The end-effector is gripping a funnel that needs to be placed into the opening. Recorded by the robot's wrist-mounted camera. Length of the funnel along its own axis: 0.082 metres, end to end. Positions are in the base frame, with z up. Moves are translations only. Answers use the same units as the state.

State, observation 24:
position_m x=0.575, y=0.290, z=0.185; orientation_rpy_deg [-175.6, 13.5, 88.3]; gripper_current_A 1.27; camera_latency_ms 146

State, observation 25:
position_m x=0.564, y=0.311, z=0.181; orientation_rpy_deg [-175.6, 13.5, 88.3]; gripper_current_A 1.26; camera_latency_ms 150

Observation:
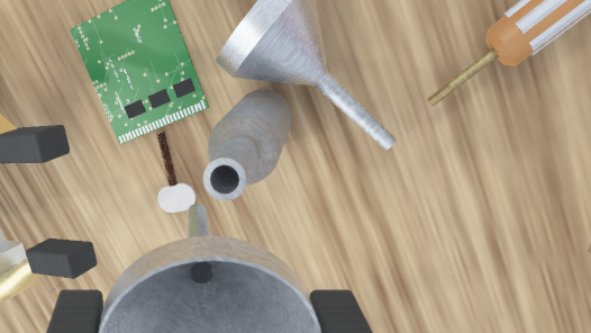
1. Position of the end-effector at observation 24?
x=0.575, y=0.290, z=0.185

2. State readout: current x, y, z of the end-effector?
x=0.564, y=0.311, z=0.181
